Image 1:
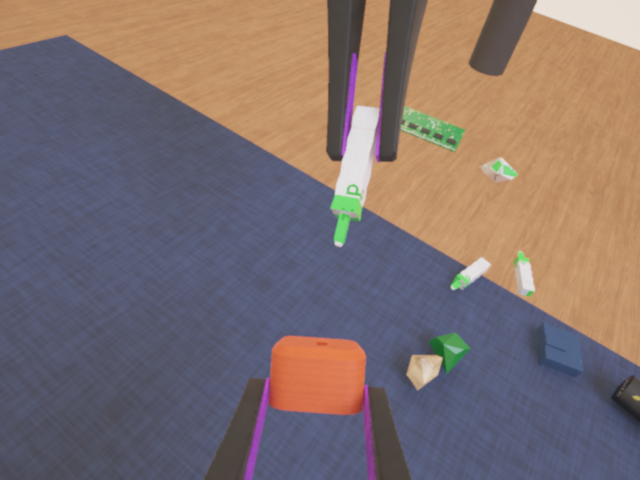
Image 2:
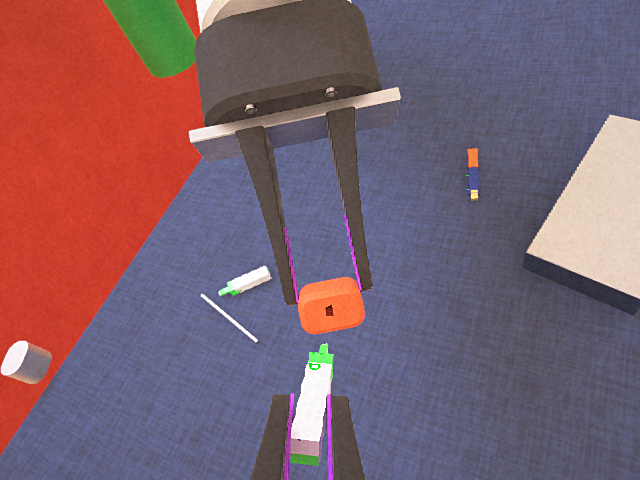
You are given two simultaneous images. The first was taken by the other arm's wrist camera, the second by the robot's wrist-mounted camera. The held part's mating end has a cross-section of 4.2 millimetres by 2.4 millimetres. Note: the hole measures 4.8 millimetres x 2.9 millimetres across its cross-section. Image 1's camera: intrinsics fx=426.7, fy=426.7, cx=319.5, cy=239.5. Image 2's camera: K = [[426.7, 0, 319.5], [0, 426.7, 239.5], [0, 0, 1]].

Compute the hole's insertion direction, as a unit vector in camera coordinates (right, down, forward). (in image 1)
[-0.07, 1.00, -0.02]
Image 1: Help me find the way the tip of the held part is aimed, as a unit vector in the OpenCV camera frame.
[-0.24, 0.95, -0.19]
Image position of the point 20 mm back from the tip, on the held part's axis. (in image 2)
(316, 389)
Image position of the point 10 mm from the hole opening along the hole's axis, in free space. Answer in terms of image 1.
(324, 307)
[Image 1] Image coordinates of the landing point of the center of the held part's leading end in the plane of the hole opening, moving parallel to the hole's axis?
(331, 342)
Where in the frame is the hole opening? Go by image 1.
(322, 343)
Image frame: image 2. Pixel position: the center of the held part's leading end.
(324, 346)
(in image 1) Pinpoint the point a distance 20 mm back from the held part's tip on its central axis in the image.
(353, 180)
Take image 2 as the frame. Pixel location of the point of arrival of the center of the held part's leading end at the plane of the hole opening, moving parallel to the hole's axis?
(323, 316)
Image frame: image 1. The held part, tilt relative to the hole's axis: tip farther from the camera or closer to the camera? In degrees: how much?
10.5 degrees closer
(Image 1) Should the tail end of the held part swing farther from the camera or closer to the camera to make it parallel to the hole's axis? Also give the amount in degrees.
10.5 degrees closer
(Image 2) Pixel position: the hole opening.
(329, 311)
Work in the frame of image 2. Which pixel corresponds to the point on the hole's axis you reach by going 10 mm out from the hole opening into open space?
(330, 320)
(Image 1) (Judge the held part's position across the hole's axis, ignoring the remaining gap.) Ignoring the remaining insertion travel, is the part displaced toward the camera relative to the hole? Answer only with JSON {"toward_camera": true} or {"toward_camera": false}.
{"toward_camera": false}
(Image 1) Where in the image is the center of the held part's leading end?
(338, 246)
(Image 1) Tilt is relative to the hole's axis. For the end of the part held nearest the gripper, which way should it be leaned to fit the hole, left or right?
left
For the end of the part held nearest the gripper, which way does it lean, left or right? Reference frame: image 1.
right
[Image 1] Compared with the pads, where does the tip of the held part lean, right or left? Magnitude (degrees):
7.2 degrees left
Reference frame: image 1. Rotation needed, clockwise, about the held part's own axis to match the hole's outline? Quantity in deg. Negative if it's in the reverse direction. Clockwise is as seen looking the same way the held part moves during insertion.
-13.2
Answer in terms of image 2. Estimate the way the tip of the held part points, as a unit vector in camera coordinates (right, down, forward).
[0.13, -0.38, 0.92]
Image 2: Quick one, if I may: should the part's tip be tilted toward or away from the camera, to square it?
Away
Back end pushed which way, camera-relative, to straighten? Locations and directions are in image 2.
Toward the camera.
